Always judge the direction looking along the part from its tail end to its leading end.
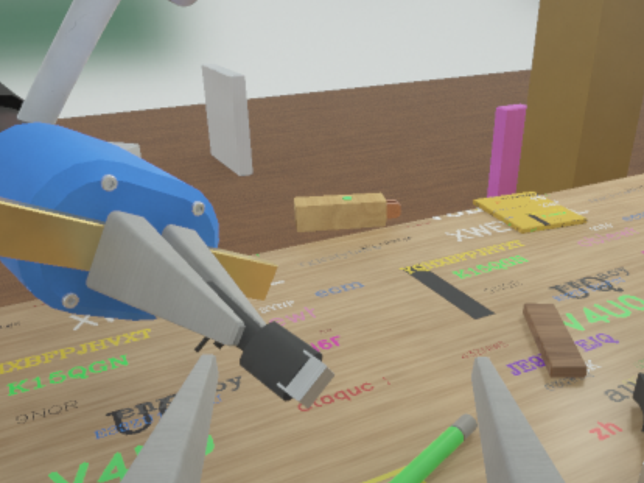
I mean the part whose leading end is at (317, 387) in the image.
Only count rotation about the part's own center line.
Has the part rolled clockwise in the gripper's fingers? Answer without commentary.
No
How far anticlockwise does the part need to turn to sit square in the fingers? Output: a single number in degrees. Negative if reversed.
-25
